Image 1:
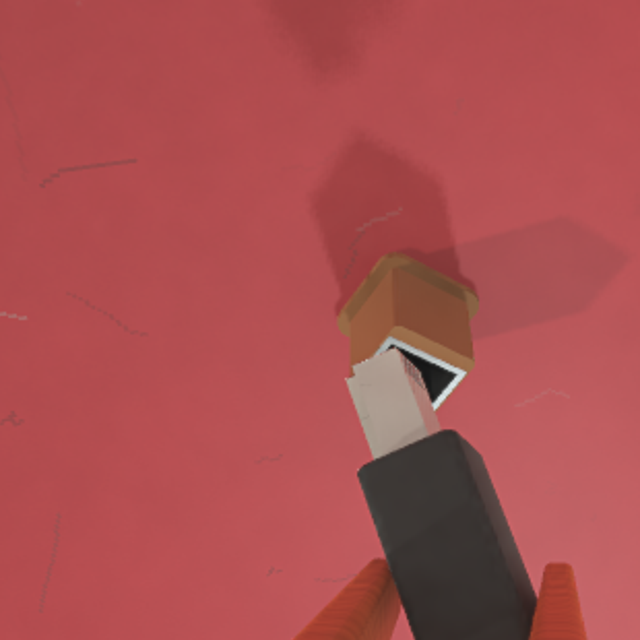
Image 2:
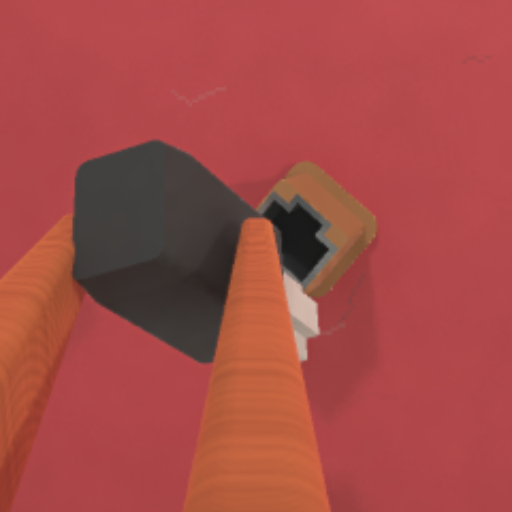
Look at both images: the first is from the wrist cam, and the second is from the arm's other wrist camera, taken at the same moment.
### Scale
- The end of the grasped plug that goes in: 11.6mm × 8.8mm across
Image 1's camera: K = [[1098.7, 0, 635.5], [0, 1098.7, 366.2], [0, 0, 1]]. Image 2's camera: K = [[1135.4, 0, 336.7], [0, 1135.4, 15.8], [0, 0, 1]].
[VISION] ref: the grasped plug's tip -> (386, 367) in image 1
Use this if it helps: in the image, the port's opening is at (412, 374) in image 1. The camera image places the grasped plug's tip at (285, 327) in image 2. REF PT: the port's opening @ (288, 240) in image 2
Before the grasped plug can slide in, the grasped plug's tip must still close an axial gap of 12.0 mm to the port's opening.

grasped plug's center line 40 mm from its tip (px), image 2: (148, 230)
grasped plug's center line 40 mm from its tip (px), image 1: (482, 628)
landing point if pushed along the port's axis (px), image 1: (384, 318)
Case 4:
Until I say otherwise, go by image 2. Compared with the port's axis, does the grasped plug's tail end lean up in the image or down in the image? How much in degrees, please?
up, 28 degrees
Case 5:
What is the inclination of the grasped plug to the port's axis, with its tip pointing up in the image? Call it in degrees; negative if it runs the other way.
-28
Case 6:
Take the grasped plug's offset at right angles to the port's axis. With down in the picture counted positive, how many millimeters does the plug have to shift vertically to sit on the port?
-11.6 mm
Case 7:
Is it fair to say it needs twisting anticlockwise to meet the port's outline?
Yes
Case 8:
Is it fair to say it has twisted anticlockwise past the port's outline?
No
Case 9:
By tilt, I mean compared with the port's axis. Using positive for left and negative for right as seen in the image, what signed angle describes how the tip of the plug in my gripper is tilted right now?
-13°
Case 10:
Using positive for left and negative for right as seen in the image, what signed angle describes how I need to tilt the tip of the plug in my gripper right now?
13°
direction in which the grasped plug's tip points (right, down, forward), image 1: [-0.39, -0.87, 0.31]
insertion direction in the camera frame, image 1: [-0.19, -0.63, 0.75]
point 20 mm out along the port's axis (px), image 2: (254, 258)
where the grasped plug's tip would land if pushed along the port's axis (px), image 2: (303, 312)
